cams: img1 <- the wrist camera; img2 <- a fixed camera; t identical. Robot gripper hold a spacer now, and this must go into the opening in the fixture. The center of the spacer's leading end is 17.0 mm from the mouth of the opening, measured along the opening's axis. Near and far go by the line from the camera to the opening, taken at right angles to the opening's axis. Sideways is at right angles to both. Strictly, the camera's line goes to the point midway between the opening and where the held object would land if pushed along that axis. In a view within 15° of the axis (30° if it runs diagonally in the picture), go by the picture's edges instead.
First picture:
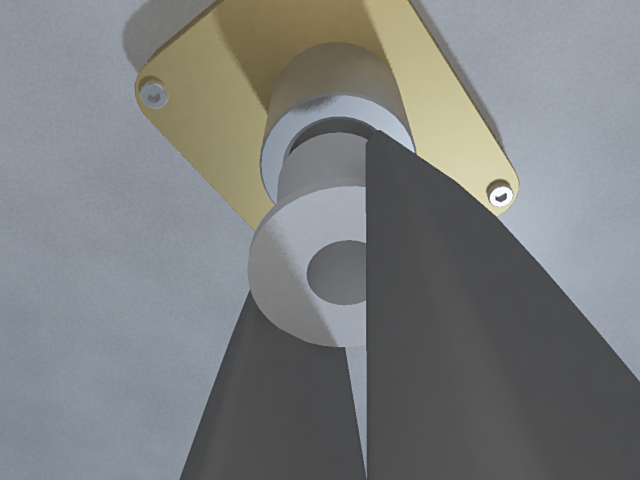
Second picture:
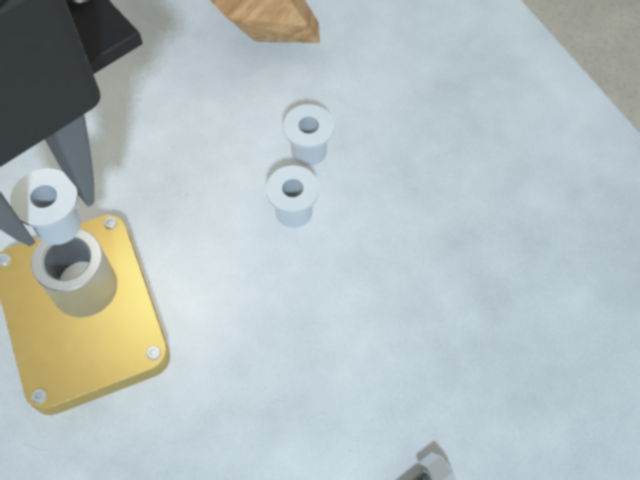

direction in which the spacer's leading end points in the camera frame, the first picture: [-0.03, -0.55, 0.84]

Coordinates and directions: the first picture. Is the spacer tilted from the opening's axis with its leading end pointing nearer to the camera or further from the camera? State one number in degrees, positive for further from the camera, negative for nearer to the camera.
1

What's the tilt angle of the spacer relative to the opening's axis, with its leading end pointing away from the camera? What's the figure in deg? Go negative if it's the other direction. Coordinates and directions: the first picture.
1
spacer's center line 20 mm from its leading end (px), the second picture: (44, 197)
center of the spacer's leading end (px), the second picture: (58, 224)
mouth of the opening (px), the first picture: (338, 168)
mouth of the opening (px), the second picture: (66, 258)
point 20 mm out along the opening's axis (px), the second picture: (51, 234)
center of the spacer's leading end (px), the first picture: (336, 187)
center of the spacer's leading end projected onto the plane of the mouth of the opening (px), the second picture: (70, 244)

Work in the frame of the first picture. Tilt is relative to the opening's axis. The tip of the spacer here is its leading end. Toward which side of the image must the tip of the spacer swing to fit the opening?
Right

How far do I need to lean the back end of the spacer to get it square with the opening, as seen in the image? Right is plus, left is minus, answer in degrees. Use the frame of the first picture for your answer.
-2°

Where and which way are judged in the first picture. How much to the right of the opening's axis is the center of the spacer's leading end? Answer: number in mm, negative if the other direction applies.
-0.4

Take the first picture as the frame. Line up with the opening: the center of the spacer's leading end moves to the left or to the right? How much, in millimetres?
right, 0.4 mm
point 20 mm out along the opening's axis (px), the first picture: (340, 233)
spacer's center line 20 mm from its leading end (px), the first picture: (346, 270)
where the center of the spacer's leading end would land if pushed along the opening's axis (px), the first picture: (334, 137)
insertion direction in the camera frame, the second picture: [0.00, 0.45, 0.89]

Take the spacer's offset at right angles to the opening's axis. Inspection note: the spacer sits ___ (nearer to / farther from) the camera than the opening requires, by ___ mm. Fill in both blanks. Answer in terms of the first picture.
Nearer to, 5.9 mm

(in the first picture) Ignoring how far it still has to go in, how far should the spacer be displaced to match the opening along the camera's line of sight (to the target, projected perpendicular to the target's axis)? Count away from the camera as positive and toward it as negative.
+5.9 mm
